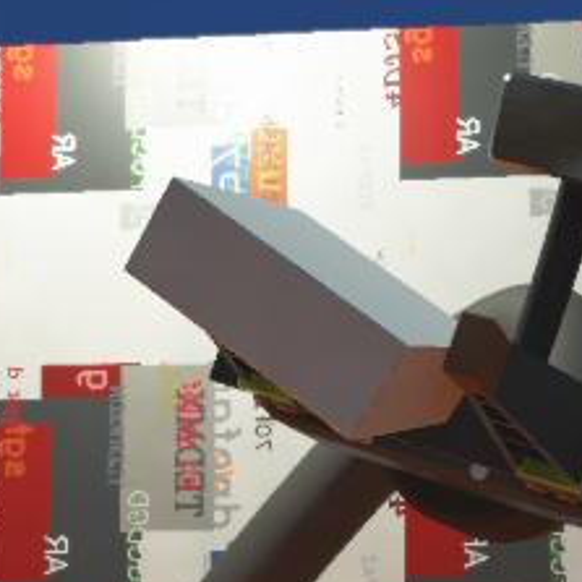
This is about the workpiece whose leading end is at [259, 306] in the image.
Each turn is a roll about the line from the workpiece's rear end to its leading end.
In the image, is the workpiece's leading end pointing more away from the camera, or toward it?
Toward
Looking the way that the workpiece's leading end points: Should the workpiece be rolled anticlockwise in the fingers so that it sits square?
No
